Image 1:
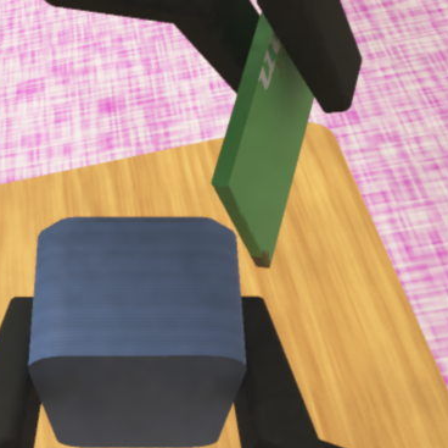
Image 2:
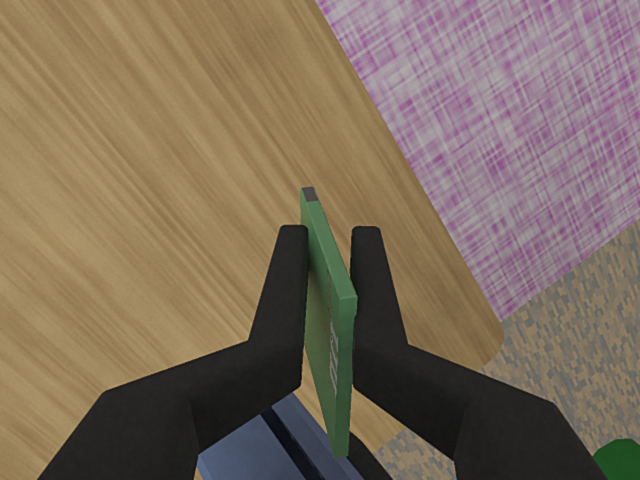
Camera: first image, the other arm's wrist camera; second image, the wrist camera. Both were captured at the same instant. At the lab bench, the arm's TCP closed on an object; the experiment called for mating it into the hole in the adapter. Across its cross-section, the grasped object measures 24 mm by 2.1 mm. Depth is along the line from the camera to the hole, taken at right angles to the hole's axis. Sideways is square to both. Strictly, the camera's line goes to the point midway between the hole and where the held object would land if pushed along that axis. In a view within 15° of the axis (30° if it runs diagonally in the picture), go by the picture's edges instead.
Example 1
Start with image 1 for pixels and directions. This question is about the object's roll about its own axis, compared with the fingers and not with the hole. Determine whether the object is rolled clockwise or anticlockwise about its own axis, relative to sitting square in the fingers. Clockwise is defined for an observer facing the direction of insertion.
anticlockwise
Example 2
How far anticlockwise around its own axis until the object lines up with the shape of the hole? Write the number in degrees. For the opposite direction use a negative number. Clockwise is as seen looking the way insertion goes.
20
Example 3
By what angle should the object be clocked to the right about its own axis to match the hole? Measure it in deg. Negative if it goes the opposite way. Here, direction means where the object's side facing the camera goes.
20
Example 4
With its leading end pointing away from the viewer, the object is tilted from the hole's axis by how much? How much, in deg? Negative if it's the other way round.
8
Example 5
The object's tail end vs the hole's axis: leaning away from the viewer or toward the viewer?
toward
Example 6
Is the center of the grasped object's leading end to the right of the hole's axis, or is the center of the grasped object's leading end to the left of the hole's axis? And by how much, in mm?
right, 8.8 mm
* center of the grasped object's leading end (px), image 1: (243, 231)
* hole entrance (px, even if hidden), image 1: (175, 280)
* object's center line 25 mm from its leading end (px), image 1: (288, 66)
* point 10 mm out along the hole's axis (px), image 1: (173, 211)
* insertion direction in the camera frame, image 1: [0.00, 0.90, -0.44]
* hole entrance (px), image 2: (294, 450)
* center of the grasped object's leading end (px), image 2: (323, 392)
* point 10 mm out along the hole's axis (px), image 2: (271, 415)
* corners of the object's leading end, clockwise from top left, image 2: (302, 339), (314, 338), (347, 456), (334, 459)
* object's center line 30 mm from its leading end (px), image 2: (325, 246)
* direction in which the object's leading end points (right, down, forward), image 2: [0.00, 0.80, 0.60]
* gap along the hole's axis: 6.9 mm
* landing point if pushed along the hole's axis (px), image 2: (336, 416)
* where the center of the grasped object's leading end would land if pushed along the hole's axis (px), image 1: (247, 280)
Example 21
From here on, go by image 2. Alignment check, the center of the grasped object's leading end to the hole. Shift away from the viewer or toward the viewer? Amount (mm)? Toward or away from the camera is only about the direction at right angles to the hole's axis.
toward, 0.8 mm
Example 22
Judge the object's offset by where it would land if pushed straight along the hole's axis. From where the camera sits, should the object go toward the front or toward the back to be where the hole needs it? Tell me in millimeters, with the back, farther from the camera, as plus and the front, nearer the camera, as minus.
-0.8 mm
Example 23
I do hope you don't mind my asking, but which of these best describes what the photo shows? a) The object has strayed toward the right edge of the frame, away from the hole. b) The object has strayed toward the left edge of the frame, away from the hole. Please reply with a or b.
a
